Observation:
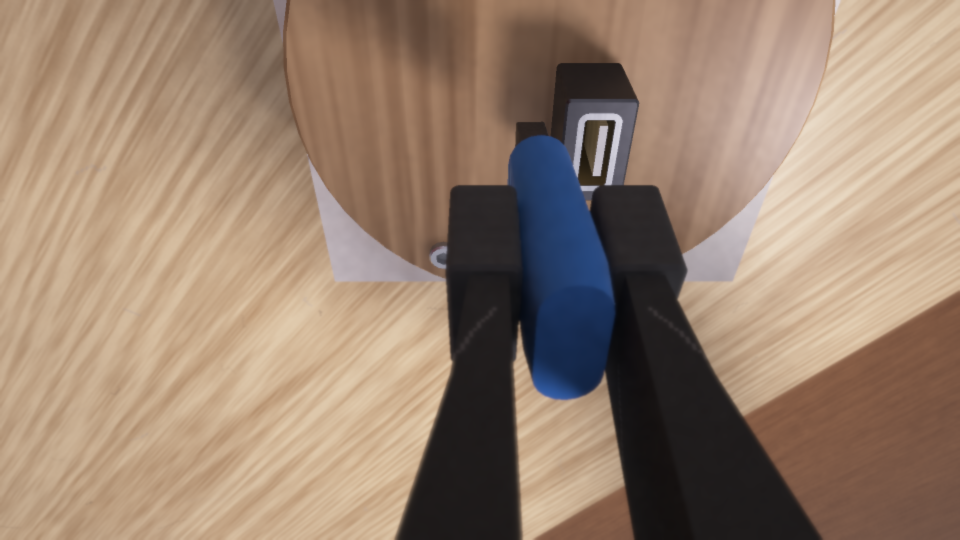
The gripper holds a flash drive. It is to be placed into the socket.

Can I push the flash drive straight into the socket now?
No. Tilt the flash drive's back end 3 degrees left and 4 degrees farther from the camera, pivoting on its tip. Shift the flash drive 10.9 mm right and 4.9 mm farther from the camera. Then slide it straight in.
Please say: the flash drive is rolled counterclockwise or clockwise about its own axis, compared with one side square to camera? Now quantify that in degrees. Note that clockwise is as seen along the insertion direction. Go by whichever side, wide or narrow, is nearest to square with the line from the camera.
15 degrees clockwise
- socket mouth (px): (595, 154)
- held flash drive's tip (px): (528, 156)
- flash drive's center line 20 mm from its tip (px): (543, 221)
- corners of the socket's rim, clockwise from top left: (585, 119), (616, 119), (605, 185), (576, 185)
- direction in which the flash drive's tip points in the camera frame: [-0.03, -0.60, 0.80]
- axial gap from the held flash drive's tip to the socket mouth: 3.9 mm
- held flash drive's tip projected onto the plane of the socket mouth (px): (526, 144)
